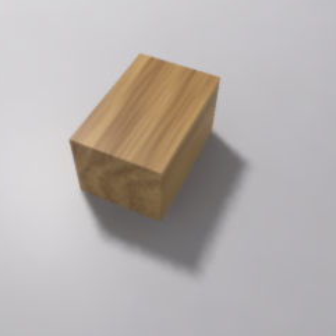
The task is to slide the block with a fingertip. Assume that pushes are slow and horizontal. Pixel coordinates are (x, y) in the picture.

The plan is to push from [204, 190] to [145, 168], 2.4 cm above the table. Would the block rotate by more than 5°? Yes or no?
Yes
